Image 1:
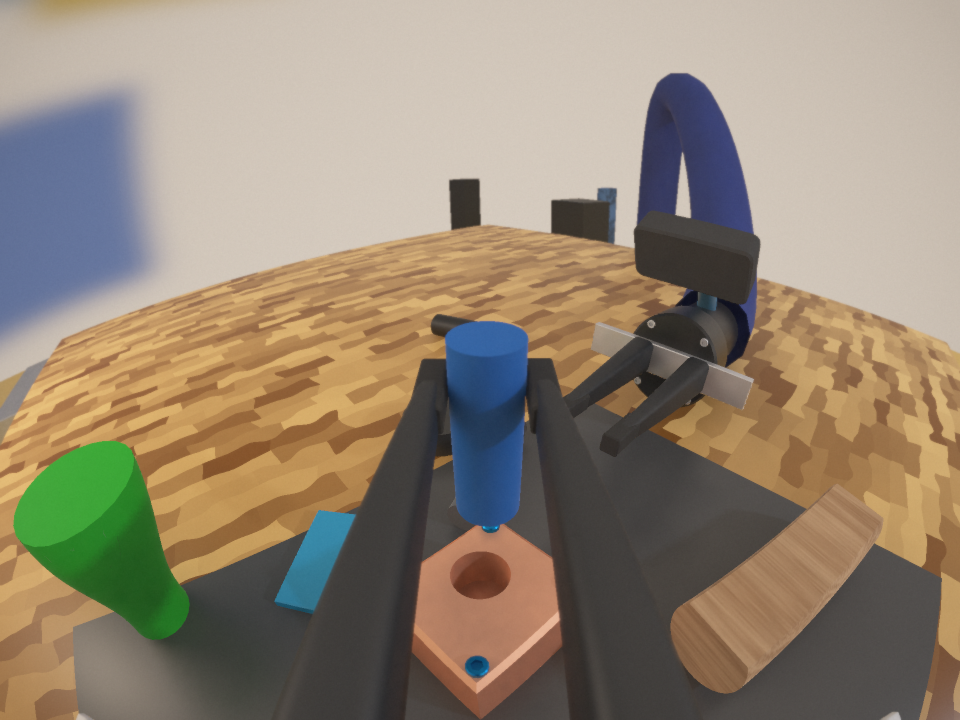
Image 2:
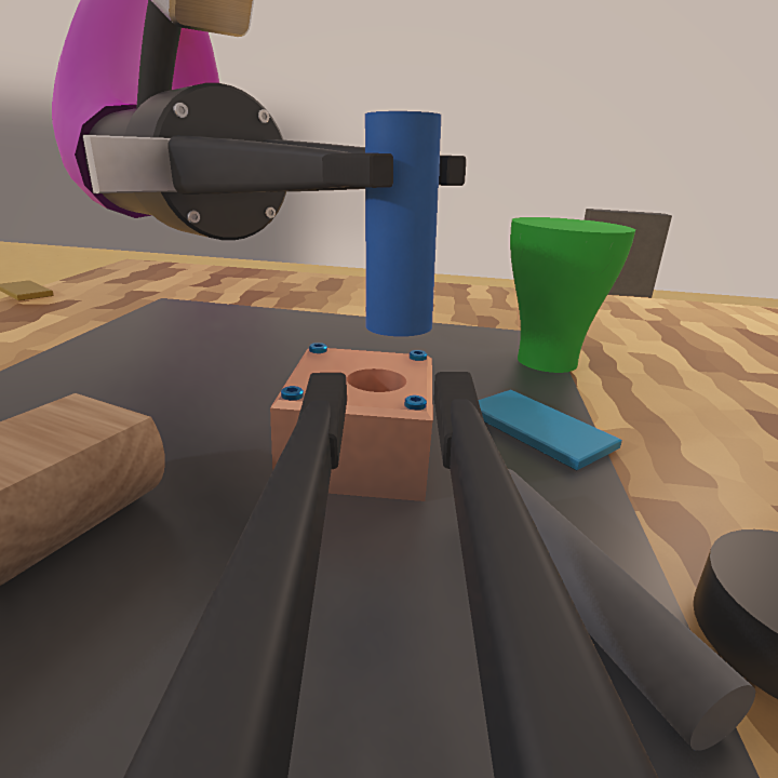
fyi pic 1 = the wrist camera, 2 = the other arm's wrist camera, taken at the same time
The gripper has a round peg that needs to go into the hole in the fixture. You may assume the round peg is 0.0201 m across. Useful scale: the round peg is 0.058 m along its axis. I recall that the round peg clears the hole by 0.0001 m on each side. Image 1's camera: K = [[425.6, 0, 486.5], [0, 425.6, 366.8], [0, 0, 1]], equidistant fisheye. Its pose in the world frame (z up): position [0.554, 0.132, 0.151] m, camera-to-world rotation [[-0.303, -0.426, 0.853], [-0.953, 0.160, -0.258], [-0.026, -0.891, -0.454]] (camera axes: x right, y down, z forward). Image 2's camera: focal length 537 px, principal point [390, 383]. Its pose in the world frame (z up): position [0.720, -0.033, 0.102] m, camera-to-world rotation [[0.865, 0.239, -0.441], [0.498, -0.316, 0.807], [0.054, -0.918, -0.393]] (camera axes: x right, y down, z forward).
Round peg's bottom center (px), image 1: [487, 502]
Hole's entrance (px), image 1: [480, 574]
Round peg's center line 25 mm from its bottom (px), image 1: [487, 442]
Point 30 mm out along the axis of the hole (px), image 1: [476, 514]
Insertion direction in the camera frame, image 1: [0.03, 0.89, 0.45]
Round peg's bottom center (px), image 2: [399, 326]
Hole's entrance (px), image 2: [376, 379]
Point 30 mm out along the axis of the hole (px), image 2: [380, 292]
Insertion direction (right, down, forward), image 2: [-0.05, 0.92, 0.39]
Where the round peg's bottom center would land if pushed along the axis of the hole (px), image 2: [394, 394]
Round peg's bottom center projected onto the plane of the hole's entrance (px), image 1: [489, 546]
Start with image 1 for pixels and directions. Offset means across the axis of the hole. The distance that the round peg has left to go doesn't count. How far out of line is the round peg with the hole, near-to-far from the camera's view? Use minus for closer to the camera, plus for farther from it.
+12.2 mm
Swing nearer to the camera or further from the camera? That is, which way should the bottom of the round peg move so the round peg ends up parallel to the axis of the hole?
Nearer
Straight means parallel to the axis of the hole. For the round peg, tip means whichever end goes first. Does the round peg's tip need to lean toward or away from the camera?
It needs to lean toward the camera.
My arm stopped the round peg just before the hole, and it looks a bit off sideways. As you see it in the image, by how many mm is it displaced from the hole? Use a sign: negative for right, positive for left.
-3.6 mm
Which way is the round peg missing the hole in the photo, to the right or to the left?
It's missing it to the right.
